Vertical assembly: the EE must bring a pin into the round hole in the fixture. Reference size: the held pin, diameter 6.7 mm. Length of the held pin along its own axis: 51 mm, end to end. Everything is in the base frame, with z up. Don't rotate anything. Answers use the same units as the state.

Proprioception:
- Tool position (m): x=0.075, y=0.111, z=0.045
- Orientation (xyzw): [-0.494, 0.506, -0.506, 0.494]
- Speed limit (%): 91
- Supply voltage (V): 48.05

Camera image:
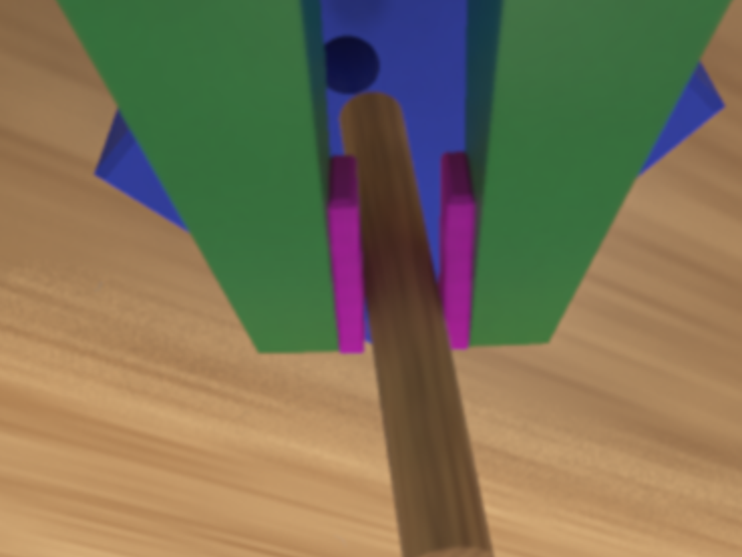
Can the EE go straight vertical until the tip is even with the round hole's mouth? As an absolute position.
x=0.075, y=0.111, z=0.034
